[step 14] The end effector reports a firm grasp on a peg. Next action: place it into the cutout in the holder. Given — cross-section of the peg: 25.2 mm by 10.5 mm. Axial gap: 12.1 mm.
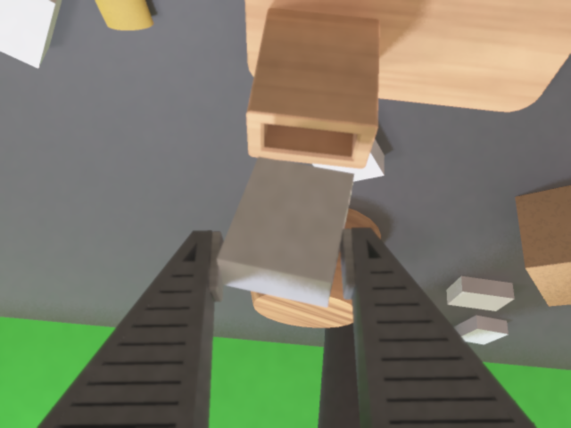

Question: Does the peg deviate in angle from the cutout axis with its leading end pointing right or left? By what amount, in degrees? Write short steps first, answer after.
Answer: Leading end at [304, 179]
30 mm back along its center line: [276, 272]
If it were straight, that would be at [293, 285]
The difference has a component of 17.2 px left
At about 4.36 px/mm, that's 17.2 / 4.36 = 3.9 mm
Its tail end leans asin(3.9 / 30) = 7° that way, so its leading end points right
So: Right, 7°
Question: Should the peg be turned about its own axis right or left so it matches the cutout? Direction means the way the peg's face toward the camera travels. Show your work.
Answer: Across its leading end, its midline runs from [259, 170] to [352, 187]
Matched to the cutout, that would run from [259, 168] to [351, 189]
So it's rolled about 3° left
So: Right
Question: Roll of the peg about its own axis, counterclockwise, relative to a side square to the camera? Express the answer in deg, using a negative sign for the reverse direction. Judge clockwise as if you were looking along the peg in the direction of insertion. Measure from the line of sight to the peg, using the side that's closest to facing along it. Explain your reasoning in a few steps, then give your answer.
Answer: Across its leading end, its midline runs from [259, 170] to [352, 187]
Square to the camera, that would run from [259, 165] to [350, 192]
So it's rolled about 9° counterclockwise
So: 9
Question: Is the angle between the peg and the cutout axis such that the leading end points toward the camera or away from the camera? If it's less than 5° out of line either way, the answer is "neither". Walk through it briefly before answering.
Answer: If it were straight, the peg would be seen about 56° from end-on
It's seen about 47° from end-on
Its tail end leans 56 - 47 = 9° toward the camera, so its leading end points away from the camera
So: Away
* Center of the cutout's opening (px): [309, 142]
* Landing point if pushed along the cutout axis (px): [309, 142]
